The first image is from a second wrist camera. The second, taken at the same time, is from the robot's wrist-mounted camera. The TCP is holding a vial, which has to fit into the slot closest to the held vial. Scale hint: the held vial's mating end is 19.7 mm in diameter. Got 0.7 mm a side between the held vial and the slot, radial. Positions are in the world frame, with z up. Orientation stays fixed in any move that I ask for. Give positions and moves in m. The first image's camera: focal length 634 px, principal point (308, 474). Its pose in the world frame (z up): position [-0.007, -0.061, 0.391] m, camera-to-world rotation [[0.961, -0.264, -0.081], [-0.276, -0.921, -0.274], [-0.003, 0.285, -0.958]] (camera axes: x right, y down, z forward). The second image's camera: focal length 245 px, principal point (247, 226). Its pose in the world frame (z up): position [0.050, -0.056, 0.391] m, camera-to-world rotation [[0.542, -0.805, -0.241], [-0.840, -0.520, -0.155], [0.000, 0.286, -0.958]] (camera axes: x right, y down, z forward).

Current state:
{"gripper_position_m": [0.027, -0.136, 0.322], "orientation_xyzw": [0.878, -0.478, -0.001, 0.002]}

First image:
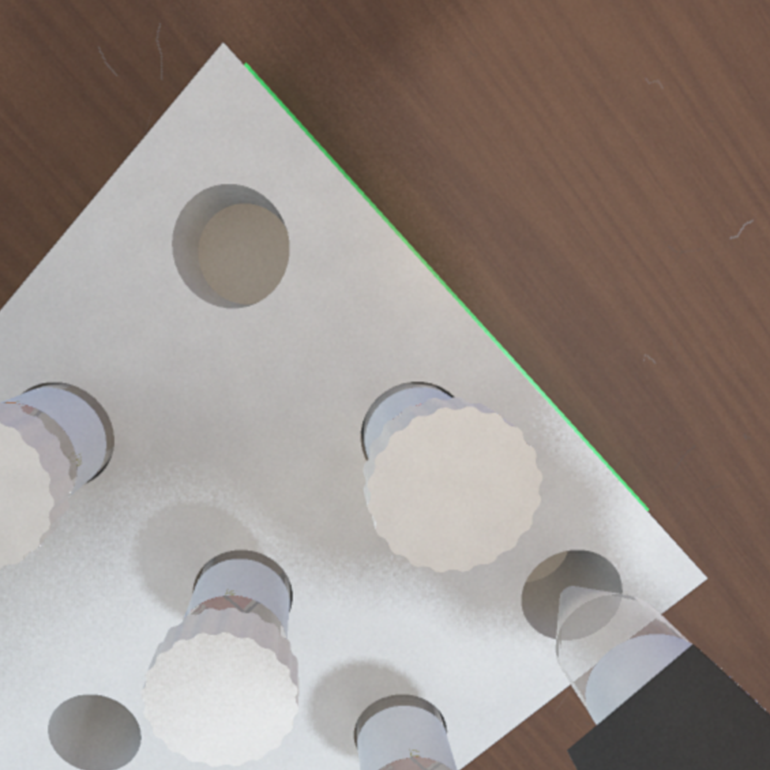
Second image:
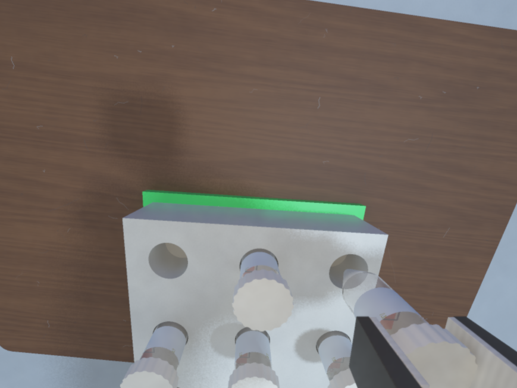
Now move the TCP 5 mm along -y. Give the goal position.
[0.027, -0.141, 0.322]
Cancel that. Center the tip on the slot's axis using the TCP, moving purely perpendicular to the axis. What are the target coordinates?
[0.027, -0.136, 0.322]
